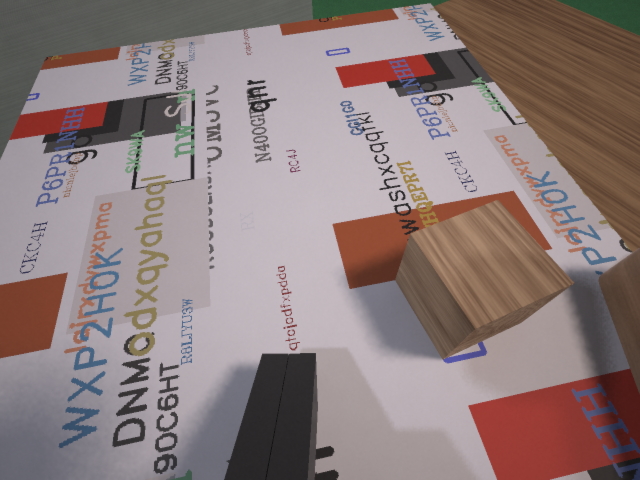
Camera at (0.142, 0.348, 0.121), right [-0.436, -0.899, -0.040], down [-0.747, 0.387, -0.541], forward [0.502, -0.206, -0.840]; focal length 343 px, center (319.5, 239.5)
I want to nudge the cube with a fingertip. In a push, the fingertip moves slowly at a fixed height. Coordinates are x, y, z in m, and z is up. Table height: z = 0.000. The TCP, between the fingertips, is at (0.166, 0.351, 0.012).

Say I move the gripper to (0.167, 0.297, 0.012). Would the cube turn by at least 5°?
No
